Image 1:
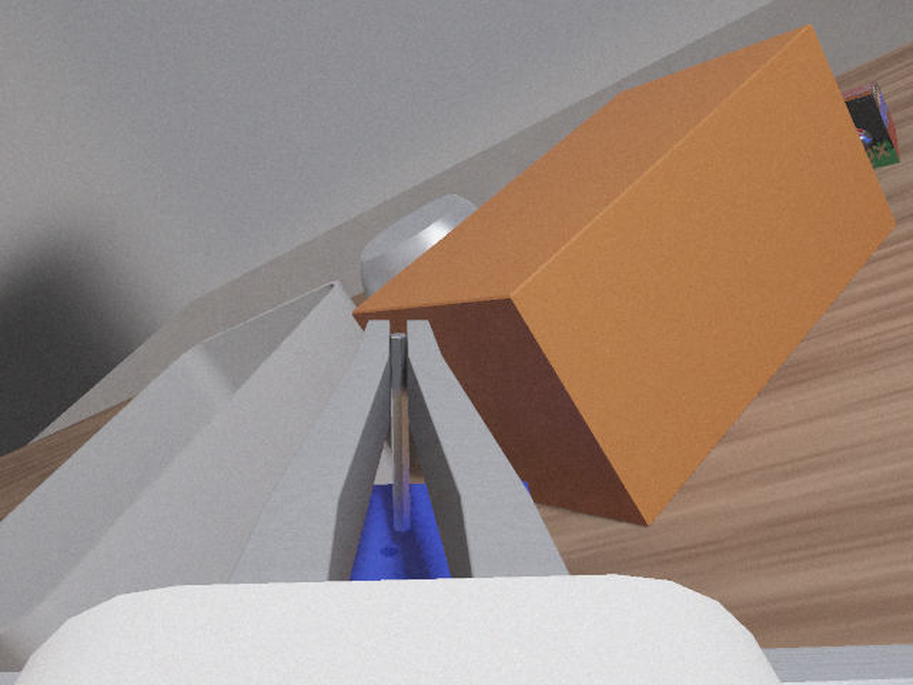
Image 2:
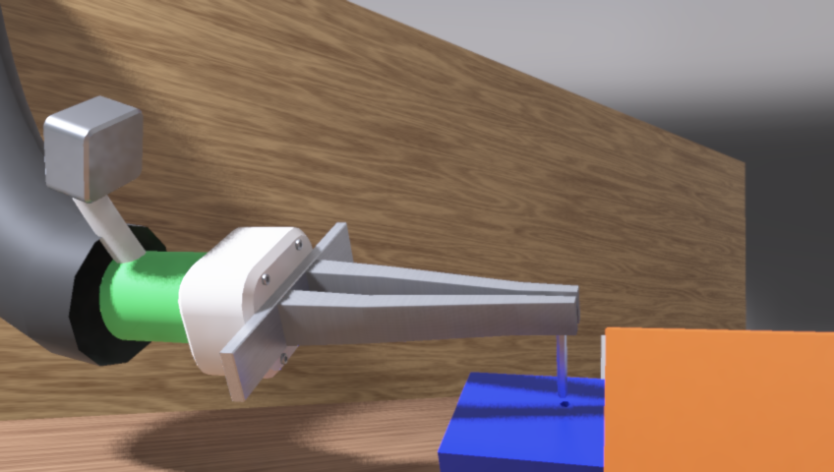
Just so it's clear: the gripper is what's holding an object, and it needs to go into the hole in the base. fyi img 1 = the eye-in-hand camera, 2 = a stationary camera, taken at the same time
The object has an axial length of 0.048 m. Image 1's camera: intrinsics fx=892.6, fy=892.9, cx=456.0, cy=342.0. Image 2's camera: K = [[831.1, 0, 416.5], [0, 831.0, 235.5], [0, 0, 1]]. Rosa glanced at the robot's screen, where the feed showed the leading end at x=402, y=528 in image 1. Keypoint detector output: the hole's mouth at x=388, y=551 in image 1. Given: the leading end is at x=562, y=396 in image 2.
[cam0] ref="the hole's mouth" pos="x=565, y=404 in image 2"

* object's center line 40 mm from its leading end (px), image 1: x=398, y=369
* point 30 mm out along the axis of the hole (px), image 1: x=387, y=438
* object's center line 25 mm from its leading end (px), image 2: x=561, y=345
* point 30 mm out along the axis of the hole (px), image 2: x=560, y=344
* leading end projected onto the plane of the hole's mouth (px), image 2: x=563, y=408
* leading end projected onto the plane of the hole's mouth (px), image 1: x=402, y=551
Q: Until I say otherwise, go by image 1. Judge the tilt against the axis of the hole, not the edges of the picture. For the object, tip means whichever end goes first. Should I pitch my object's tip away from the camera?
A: Yes.
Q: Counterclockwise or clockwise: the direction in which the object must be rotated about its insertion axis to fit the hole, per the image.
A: clockwise
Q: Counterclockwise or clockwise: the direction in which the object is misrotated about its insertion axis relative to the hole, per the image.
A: counterclockwise
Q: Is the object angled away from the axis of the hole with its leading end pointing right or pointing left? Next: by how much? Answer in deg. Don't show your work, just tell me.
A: right, 1°
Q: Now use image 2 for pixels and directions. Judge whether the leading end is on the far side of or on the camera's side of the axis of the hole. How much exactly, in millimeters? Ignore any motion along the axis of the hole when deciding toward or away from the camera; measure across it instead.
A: camera's side, 3.2 mm
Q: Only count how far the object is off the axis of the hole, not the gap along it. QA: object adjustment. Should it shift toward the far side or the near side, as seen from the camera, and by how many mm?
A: Far side, 3.2 mm
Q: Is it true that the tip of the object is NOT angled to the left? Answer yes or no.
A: no
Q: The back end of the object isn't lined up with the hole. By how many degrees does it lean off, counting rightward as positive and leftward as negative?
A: +3°
